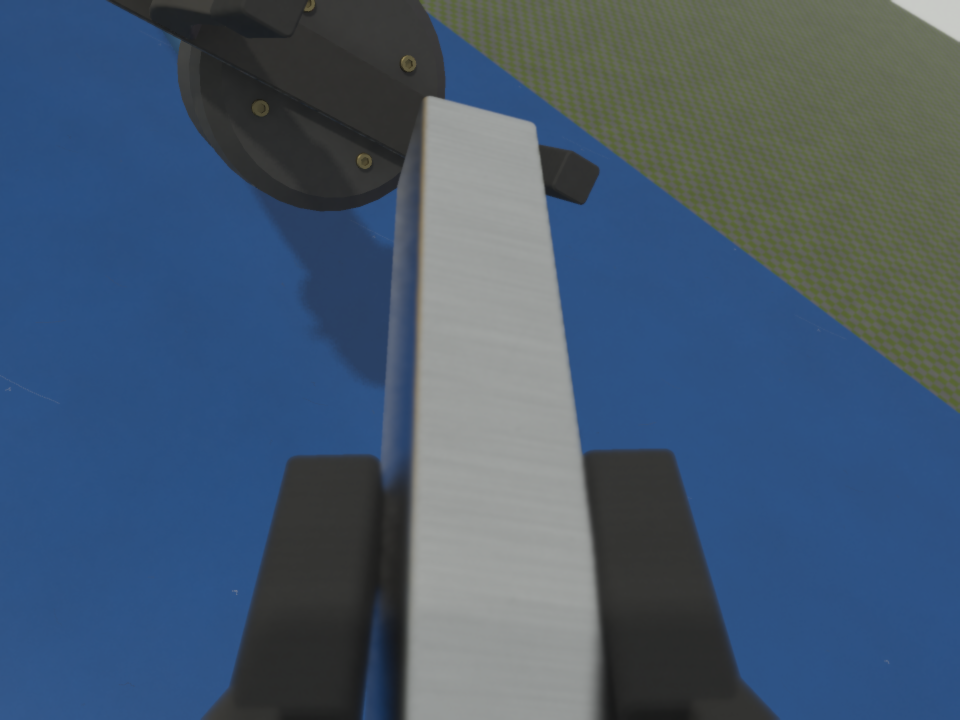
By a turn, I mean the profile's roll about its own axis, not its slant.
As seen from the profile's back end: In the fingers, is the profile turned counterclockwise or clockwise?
Clockwise
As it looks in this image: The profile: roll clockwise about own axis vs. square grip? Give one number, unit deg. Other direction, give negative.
+18
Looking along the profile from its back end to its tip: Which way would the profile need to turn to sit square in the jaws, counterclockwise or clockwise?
Counterclockwise
